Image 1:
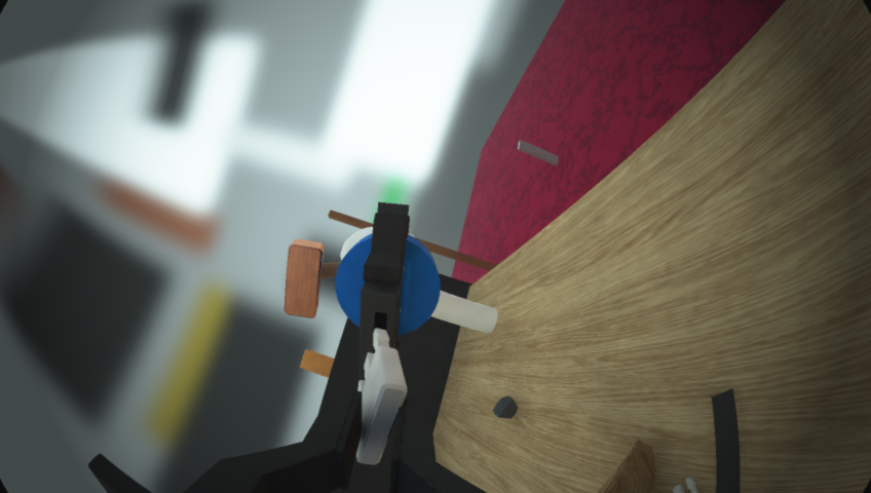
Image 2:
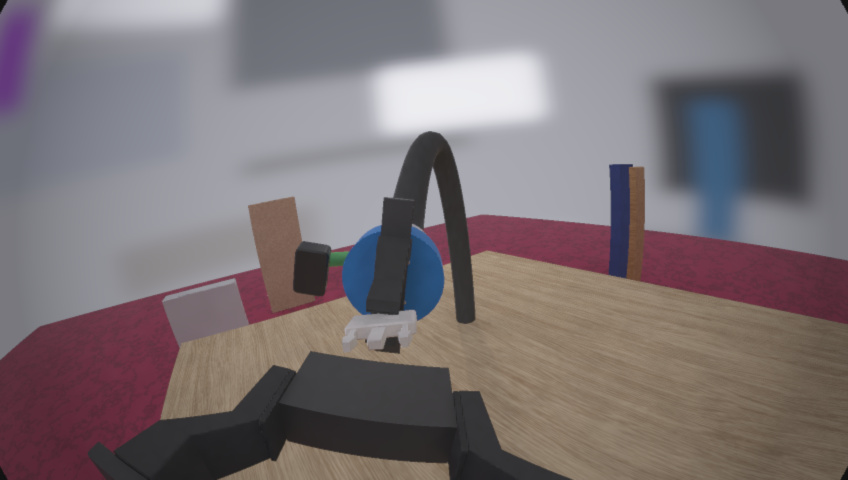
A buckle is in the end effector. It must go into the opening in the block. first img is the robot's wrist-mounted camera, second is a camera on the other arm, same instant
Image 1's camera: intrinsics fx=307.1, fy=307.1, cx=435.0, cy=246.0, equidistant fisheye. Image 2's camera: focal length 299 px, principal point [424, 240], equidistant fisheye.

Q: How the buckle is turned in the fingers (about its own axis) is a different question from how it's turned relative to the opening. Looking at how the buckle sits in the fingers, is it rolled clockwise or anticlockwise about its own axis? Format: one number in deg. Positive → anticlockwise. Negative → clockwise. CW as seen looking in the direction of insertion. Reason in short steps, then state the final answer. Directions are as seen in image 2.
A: Across its leading end, its midline runs from [342, 347] to [408, 341]
Square in the fingers, that would run from [342, 340] to [408, 348]
So it's rolled about 13° clockwise
Final answer: -13
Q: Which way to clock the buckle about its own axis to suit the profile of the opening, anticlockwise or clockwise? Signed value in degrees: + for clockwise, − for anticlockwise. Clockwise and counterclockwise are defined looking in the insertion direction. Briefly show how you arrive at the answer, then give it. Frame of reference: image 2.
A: Across its leading end, its midline runs from [342, 347] to [408, 341]
Matched to the opening, that would run from [342, 340] to [408, 348]
So it's rolled about 13° clockwise
Final answer: -13
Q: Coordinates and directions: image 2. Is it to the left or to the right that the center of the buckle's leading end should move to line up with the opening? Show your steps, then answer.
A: Leading end at [374, 345], opening at [381, 382]
Gap along the axis ≈ 25.3 mm
Pushed straight in, it lands at [365, 377]
Its miss has a component of 16.3 px to the left
Scale that way ≈ 2.57 px/mm
Offset = 16.3 / 2.57 = 6.3 mm
Final answer: right
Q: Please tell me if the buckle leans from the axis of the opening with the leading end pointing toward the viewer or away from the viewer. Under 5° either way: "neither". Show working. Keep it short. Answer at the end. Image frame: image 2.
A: Leading end at [374, 345]
30 mm back along its center line: [381, 325]
If it were straight, that would be at [382, 317]
The difference has a component of 7.8 px away from the viewer
At about 1.57 px/mm, that's 7.8 / 1.57 = 5.0 mm
Its back end leans asin(5.0 / 30) = 10° that way, so its leading end points toward the viewer
Final answer: toward
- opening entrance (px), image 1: [379, 343]
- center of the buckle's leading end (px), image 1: [371, 359]
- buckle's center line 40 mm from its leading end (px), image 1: [379, 423]
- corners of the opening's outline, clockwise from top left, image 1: [374, 311], [387, 313], [384, 372], [372, 371]
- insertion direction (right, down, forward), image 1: [-0.07, -0.20, 0.98]
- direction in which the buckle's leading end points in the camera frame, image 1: [-0.23, -0.21, 0.95]
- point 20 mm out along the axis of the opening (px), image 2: [386, 355]
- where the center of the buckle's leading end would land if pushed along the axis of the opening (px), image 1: [377, 333]
